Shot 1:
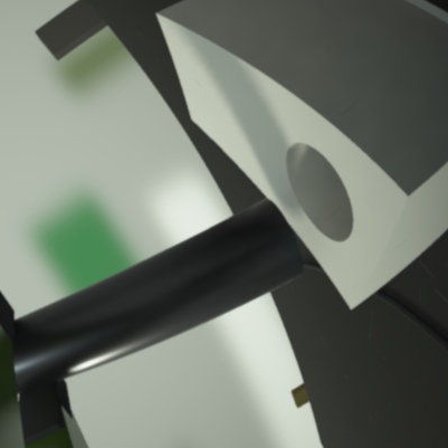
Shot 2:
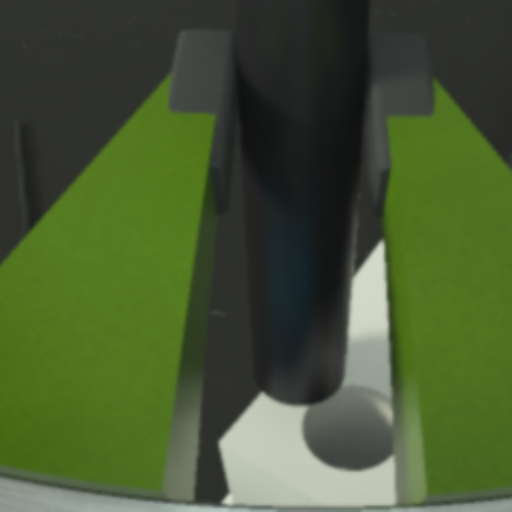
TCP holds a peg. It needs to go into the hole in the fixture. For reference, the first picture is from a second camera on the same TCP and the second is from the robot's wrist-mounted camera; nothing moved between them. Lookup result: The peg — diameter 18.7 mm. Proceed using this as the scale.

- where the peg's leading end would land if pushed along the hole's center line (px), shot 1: (301, 225)
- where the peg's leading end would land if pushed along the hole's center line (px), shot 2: (299, 382)
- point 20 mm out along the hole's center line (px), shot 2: (359, 384)
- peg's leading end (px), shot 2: (299, 370)
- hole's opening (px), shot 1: (318, 193)
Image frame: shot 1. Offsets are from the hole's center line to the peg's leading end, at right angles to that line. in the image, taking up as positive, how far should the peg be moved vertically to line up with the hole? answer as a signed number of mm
+3.7 mm
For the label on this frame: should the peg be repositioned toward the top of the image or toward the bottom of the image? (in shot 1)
Top
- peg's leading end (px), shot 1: (283, 237)
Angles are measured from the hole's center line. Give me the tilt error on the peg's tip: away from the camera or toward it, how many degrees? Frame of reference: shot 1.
Toward the camera, 6°
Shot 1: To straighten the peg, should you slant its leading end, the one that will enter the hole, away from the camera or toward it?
away
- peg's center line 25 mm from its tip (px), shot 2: (300, 292)
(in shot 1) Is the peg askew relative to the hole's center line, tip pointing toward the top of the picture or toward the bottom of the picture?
down
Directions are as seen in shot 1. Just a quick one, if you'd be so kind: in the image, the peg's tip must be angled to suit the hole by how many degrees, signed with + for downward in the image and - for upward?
-3°
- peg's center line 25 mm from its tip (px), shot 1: (186, 285)
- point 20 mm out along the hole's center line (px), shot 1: (235, 243)
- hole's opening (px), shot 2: (352, 427)
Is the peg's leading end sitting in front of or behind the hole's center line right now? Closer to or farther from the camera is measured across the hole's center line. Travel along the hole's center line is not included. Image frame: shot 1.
behind
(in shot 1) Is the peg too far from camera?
Yes
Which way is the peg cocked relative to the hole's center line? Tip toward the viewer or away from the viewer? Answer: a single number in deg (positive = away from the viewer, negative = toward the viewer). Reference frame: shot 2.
-7
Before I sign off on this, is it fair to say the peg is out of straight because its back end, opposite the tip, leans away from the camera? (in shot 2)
Yes
